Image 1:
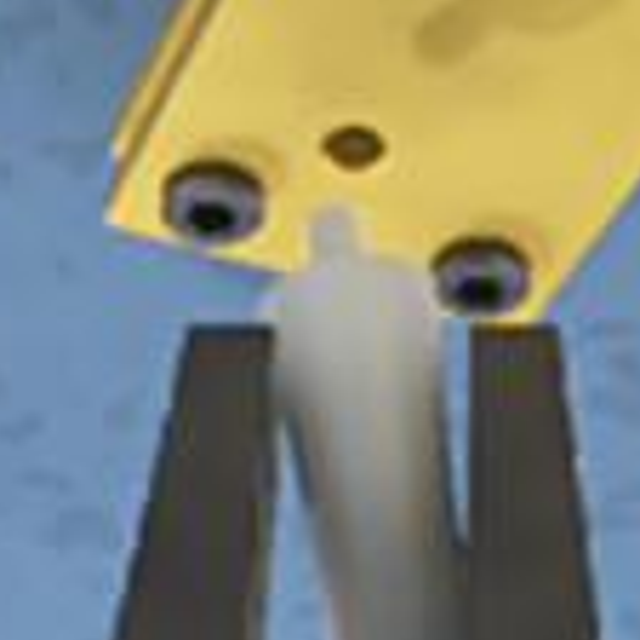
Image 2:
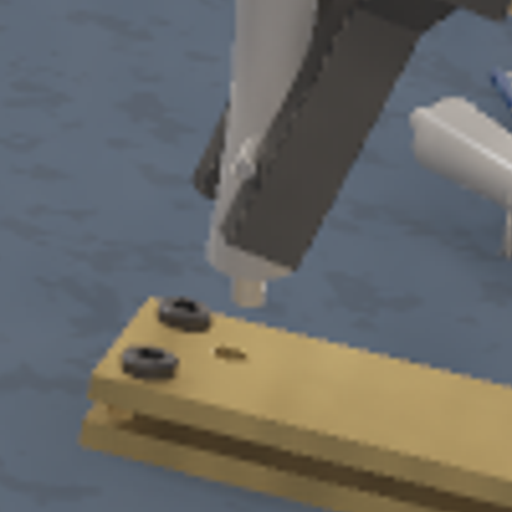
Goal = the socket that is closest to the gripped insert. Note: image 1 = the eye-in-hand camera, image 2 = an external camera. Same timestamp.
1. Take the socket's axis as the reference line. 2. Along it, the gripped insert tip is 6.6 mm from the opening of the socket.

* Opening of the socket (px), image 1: (354, 149)
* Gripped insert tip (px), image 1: (333, 220)
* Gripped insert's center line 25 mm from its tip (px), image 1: (393, 590)
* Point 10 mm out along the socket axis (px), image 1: (351, 275)
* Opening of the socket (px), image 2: (231, 354)
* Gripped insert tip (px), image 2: (247, 300)
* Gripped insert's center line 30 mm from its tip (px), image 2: (269, 77)
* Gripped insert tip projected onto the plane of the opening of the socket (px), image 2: (238, 351)
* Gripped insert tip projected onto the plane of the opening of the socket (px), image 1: (336, 138)
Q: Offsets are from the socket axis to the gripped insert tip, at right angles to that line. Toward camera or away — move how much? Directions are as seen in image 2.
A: 1.4 mm toward the camera.
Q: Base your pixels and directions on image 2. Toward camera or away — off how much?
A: 1.4 mm away from the camera.
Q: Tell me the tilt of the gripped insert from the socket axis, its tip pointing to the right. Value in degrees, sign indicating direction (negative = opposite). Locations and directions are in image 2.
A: 5
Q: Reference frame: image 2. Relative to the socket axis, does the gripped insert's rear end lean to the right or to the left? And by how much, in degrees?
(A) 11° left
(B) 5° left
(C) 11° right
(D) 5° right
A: B
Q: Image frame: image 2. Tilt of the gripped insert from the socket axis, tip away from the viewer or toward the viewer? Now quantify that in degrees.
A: Away, 11°
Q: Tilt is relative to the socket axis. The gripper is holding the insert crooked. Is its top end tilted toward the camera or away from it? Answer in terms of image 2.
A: toward
